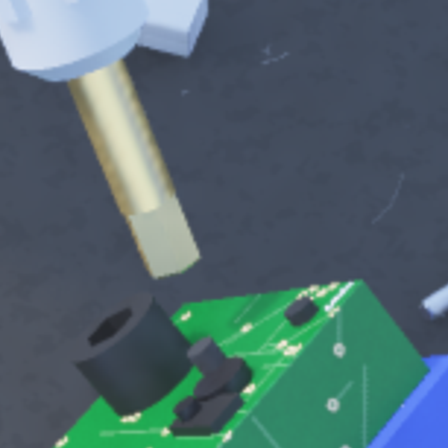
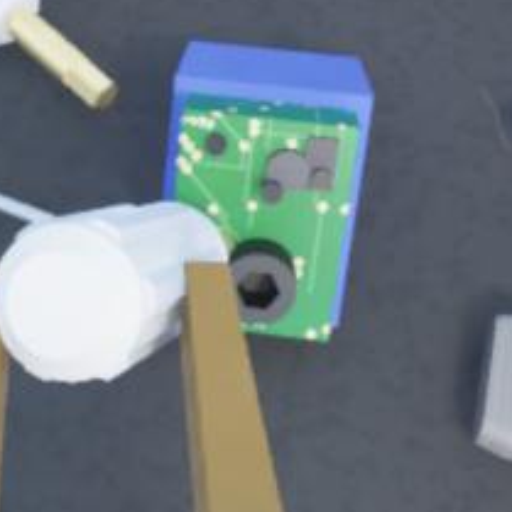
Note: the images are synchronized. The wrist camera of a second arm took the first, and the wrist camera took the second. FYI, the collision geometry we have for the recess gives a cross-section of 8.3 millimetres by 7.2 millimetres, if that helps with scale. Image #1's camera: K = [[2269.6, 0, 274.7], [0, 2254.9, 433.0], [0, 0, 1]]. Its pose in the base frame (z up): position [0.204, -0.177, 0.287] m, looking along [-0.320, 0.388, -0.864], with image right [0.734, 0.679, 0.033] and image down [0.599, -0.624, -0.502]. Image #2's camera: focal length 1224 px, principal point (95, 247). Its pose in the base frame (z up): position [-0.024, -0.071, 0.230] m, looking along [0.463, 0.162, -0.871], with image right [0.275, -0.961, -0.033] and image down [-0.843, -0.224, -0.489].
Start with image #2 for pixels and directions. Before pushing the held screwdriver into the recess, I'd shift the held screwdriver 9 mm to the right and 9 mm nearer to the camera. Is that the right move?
Not yet. That move goes the wrong way. Tilt the held screwdriver's rear end 11° to the right and 12° further from the camera, pivoting on its tip. Roll it 4° clockwise, as seen from its rear end. Shift the held screwdriver 9 mm to the right and 9 mm further from the camera. Then guide it straight in.
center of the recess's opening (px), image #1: (110, 326)
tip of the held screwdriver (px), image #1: (174, 265)
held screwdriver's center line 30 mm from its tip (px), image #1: (91, 63)
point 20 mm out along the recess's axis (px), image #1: (17, 214)
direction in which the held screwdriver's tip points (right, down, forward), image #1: [0.33, 0.83, 0.45]
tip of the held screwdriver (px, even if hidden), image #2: (214, 244)
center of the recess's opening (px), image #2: (258, 290)
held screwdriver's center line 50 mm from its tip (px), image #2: (139, 273)
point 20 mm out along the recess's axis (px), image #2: (256, 331)
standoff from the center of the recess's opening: 2 mm
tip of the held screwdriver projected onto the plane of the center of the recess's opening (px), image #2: (214, 240)
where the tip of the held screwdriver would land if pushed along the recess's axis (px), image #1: (184, 278)
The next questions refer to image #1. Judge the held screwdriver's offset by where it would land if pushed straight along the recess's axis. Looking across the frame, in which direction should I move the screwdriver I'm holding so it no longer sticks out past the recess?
To the left.
